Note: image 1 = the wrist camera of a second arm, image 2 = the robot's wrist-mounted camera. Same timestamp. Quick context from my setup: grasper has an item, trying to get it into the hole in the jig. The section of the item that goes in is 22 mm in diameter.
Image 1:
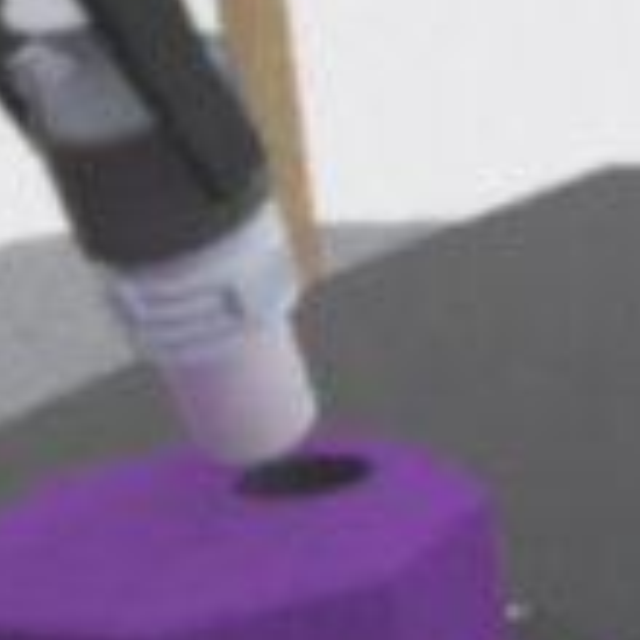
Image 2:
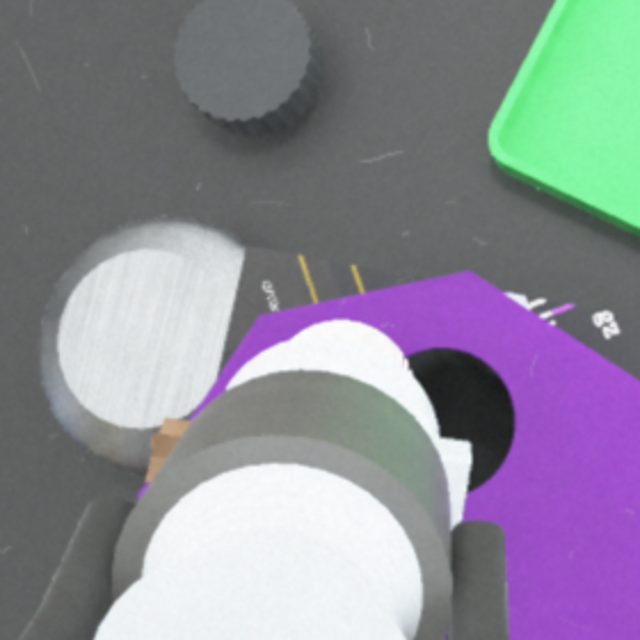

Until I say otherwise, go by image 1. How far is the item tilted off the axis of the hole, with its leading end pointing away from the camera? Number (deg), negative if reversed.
+23
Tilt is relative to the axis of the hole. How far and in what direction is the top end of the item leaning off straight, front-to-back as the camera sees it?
23° toward the camera
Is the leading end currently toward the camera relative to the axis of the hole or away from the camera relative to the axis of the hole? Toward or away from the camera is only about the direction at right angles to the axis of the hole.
away
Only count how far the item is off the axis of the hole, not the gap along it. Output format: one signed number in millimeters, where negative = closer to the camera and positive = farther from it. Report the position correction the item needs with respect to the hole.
-13
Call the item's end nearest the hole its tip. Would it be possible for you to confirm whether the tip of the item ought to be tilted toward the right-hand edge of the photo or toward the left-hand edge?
It ought to be tilted toward the left-hand edge.
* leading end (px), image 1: (254, 424)
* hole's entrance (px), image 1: (304, 475)
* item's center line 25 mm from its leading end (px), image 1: (213, 313)
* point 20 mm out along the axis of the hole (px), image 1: (287, 361)
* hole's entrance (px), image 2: (440, 422)
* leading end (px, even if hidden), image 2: (343, 387)
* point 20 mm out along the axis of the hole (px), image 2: (417, 411)
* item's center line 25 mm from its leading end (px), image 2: (327, 441)
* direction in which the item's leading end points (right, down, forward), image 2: [-0.03, -0.29, 0.96]
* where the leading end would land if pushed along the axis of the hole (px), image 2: (353, 392)
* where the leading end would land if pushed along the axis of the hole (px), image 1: (260, 459)
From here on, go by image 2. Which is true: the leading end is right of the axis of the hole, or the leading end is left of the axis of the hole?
left
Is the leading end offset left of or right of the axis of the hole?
left
